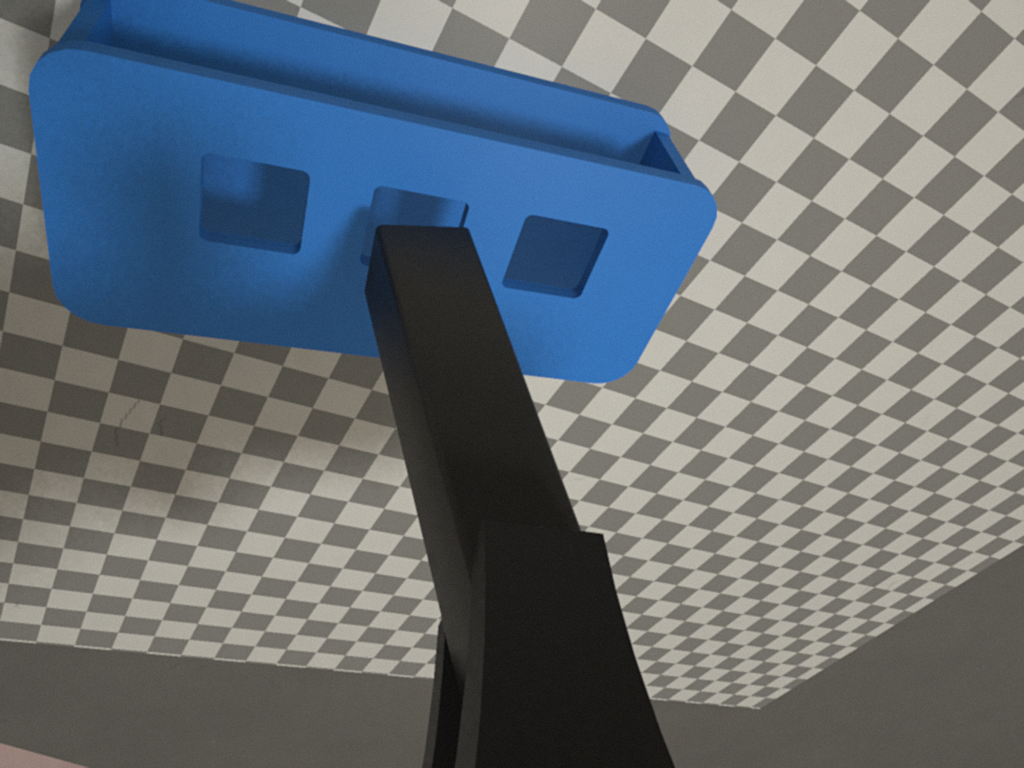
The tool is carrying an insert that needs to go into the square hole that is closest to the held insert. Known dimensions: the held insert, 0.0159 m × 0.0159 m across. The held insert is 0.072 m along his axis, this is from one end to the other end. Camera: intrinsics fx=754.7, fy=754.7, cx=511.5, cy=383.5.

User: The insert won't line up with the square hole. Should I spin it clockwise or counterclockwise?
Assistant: Spin it 3.0° clockwise.
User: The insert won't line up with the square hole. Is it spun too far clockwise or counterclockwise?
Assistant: It's spun 3.0° too far counterclockwise.
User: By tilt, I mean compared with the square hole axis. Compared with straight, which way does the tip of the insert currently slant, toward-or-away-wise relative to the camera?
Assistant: Toward the camera
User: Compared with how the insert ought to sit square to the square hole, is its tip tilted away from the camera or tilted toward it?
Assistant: Toward it
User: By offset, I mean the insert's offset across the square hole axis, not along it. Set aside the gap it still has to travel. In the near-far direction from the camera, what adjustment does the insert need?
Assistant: Move it nearer the camera.
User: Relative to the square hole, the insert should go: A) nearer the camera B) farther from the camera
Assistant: A
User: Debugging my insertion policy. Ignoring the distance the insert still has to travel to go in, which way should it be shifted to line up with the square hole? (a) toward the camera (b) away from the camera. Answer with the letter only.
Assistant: a
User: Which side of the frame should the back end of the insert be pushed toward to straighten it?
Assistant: Left
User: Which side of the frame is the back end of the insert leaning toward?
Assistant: Right
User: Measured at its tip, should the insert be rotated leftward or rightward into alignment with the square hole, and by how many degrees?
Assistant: Rightward, 7.5°
